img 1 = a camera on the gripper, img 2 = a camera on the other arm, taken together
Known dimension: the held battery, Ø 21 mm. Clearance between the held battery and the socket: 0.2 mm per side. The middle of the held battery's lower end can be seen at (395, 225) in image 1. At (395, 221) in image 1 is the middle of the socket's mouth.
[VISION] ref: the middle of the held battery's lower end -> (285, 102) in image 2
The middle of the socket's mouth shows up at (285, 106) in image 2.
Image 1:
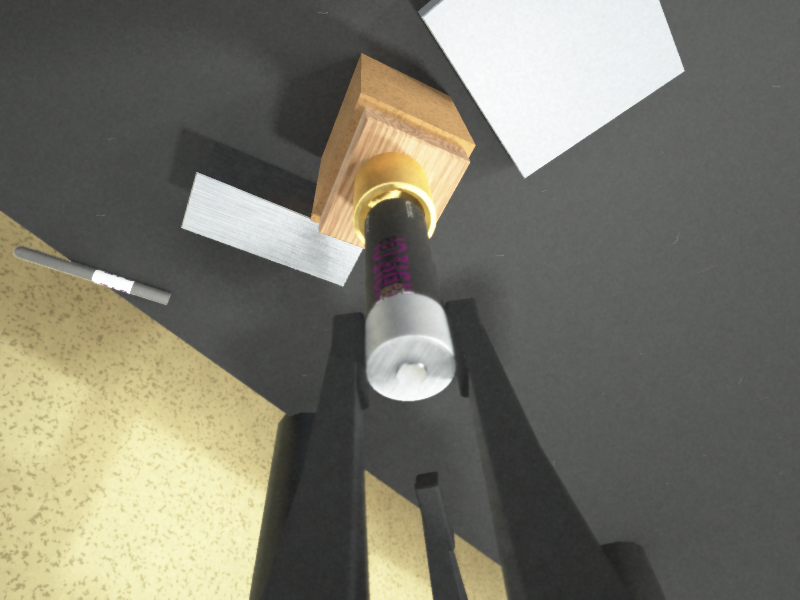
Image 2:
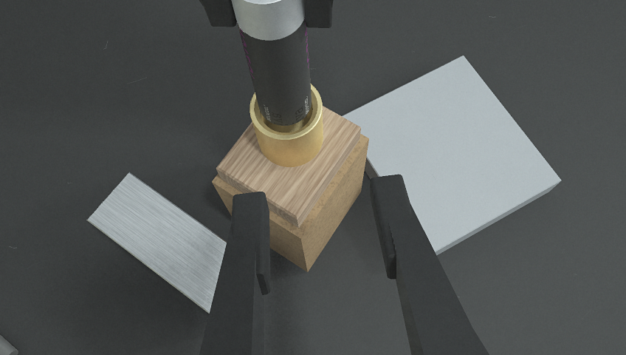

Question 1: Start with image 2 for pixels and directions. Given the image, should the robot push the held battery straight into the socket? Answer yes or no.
Yes. It's lined up and straight, so slide it straight in.
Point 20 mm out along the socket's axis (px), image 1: (398, 251)
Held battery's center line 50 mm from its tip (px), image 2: (271, 19)
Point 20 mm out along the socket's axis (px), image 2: (281, 79)
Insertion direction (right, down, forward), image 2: [0.03, 0.37, 0.93]
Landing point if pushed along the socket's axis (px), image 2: (285, 106)
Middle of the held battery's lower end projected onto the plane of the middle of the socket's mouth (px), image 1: (394, 221)
